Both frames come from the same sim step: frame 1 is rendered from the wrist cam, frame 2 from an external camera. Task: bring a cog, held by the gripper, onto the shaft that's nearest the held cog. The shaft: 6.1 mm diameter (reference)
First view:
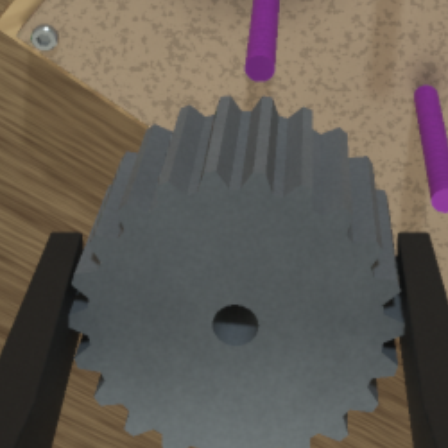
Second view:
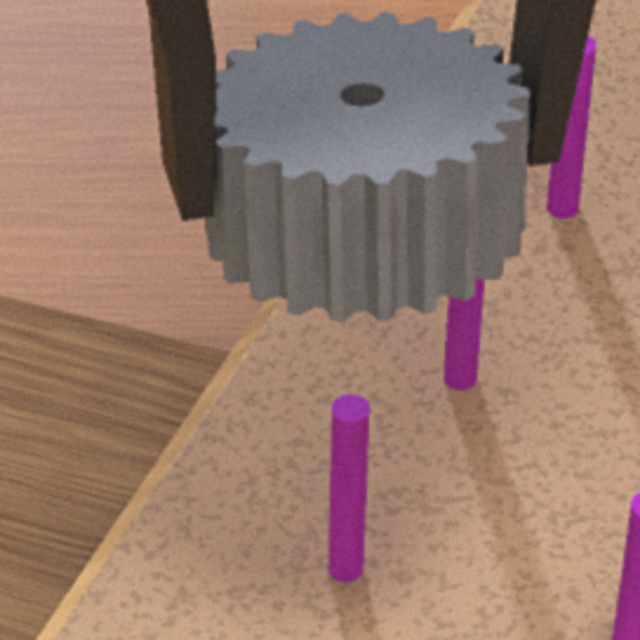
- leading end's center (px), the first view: (246, 229)
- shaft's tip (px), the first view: (259, 68)
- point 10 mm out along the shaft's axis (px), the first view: (257, 97)
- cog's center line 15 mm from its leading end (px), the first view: (239, 289)
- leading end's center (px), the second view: (364, 230)
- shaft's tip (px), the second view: (350, 407)
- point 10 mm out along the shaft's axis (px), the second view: (352, 362)
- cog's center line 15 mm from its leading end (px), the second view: (363, 141)
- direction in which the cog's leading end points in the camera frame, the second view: [0.08, 0.75, 0.66]
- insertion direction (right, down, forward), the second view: [0.04, 0.65, 0.76]
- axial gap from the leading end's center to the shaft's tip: 41 mm
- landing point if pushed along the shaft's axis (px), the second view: (357, 425)
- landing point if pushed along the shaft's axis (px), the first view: (260, 86)

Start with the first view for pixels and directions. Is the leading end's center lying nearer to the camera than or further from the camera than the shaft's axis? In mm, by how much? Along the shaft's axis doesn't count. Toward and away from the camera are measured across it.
4 mm further

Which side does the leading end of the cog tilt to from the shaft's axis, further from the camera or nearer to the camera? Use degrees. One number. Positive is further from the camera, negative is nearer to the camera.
8

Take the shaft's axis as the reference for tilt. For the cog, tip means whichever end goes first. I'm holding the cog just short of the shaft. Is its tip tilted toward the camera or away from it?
Away from the camera.

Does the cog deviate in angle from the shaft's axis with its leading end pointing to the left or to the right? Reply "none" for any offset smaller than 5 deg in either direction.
none

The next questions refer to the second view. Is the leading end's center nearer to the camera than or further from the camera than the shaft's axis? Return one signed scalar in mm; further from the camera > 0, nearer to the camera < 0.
-4

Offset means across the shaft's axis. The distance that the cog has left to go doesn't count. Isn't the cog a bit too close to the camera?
Yes
